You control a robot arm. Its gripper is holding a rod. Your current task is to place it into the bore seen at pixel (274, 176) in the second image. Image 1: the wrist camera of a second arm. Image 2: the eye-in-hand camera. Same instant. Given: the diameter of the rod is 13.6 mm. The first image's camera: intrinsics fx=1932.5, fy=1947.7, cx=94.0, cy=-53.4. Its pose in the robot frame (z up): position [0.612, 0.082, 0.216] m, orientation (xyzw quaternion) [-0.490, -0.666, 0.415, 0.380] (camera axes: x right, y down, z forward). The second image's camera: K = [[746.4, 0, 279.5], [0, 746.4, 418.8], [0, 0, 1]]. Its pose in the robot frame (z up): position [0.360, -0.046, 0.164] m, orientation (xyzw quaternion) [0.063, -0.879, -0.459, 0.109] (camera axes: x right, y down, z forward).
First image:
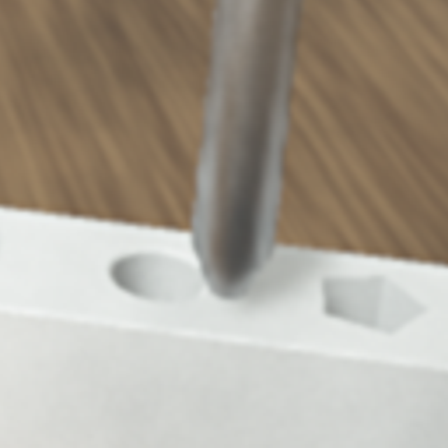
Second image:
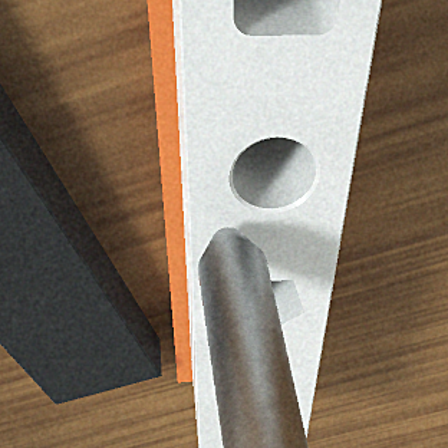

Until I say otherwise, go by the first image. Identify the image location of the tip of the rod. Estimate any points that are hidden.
[227, 290]

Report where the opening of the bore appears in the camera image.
[159, 274]

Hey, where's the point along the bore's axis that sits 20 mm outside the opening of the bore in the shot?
[172, 170]

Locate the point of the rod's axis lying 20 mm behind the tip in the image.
[239, 181]

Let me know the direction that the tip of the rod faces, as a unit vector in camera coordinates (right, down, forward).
[-0.07, 0.94, 0.34]

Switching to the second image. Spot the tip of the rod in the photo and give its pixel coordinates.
[227, 239]

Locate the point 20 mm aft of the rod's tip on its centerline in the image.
[240, 310]

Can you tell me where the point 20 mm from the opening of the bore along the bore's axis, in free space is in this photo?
[289, 248]

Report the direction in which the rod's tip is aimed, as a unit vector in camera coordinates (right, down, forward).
[-0.16, -0.80, 0.57]

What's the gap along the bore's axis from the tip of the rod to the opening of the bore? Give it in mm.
4.4 mm

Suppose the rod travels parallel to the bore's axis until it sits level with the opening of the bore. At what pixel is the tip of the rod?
[225, 224]

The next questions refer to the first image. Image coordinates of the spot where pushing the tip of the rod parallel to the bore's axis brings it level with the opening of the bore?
[224, 312]

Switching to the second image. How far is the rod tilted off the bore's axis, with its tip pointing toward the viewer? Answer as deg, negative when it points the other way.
-1

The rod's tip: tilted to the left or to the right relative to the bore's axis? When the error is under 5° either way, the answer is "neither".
neither

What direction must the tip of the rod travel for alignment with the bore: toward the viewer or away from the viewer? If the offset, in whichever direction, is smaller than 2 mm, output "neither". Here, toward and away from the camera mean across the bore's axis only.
Toward

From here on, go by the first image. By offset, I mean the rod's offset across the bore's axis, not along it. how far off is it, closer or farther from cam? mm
closer, 9.2 mm

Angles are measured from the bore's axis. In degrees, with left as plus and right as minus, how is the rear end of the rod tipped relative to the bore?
+2°

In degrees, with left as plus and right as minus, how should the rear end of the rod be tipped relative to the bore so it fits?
-2°
